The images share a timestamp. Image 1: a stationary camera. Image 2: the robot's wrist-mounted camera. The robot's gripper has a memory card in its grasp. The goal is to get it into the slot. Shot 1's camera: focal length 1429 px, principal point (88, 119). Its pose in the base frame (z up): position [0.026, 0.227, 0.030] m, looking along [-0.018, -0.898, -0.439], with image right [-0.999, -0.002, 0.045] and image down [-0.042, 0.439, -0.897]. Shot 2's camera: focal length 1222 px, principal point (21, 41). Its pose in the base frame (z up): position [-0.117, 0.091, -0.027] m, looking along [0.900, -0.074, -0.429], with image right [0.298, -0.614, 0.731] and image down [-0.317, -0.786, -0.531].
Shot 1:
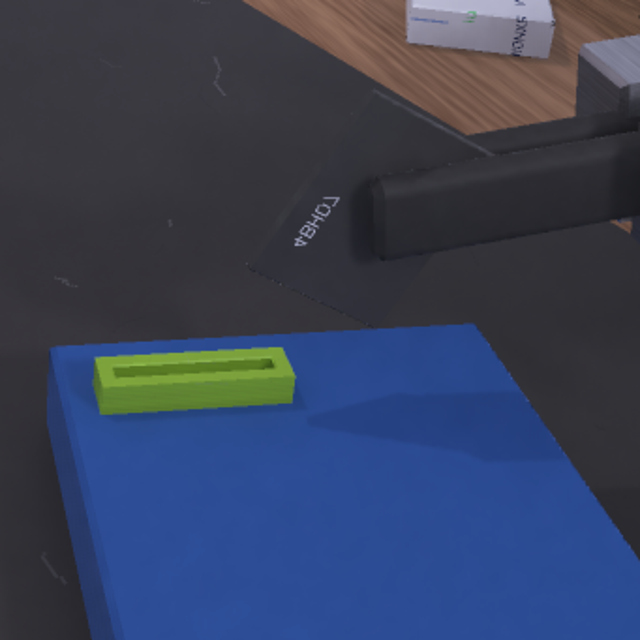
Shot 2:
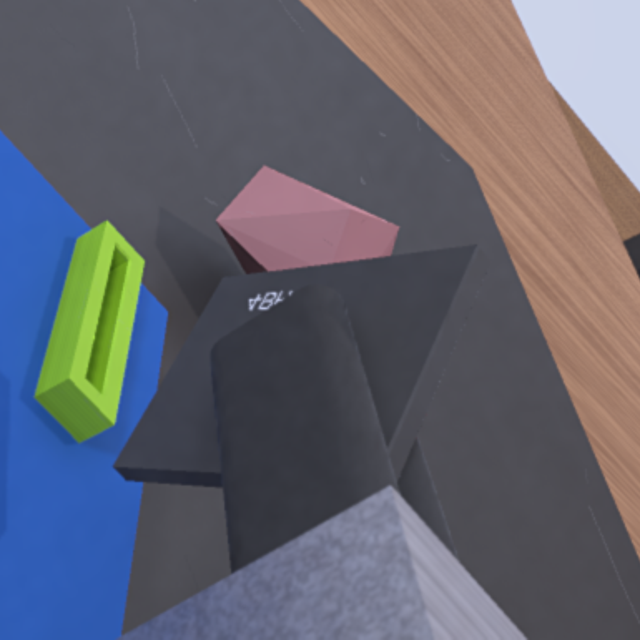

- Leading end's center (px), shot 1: (312, 296)
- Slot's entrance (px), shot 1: (194, 366)
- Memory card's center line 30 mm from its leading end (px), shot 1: (429, 136)
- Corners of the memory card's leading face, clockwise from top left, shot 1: (245, 262), (371, 321), (376, 329), (249, 270)
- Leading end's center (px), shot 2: (175, 373)
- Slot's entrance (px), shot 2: (110, 313)
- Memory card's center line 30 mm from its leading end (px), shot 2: (417, 364)
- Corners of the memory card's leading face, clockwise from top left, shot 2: (221, 277), (233, 291), (124, 480), (110, 466)
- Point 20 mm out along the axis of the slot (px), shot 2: (249, 234)
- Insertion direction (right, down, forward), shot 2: [-0.73, 0.53, 0.43]
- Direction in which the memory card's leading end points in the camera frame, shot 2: [-0.55, 0.24, 0.80]
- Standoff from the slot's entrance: 11.4 mm
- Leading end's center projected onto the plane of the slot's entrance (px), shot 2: (89, 419)
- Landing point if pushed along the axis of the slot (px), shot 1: (303, 359)

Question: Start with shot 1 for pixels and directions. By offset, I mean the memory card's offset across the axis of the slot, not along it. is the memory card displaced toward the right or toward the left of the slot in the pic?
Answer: toward the right

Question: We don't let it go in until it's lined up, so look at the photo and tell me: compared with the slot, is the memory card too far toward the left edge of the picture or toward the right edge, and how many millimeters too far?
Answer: Toward the right edge, 16.2 mm

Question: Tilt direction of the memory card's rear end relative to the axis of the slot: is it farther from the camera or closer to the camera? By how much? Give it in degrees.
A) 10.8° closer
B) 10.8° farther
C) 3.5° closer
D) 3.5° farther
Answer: B

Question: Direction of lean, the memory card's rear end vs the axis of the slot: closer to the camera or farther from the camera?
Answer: Farther

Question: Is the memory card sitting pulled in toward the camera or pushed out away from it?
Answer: Pushed out away from the camera, 5.7 mm.

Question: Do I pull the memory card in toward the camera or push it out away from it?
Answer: Pull it in toward the camera, 5.7 mm.

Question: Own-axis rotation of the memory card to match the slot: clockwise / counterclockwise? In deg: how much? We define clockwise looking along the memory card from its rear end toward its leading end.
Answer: 0.0°

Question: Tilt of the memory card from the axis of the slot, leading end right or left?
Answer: Left
